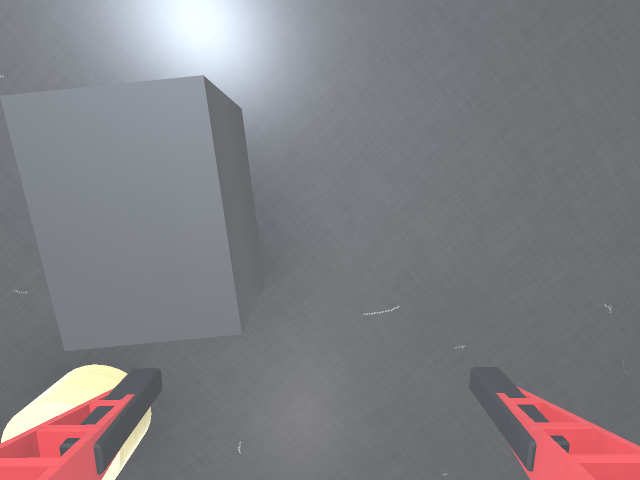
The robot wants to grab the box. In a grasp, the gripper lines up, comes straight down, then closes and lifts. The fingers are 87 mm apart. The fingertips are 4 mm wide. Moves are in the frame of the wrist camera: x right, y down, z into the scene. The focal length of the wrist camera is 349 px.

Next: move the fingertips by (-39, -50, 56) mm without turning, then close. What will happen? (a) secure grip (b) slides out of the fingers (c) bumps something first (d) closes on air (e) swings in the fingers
c

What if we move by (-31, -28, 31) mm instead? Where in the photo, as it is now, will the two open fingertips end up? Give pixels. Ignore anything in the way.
(116, 270) and (350, 270)

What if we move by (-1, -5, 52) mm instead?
(213, 320) and (415, 319)

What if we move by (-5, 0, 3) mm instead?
(150, 374) and (446, 373)

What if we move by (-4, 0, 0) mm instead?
(148, 379) and (455, 378)

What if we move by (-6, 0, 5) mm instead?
(151, 372) and (443, 371)

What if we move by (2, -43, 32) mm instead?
(207, 230) and (439, 230)

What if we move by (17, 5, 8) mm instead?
(231, 386) and (514, 385)
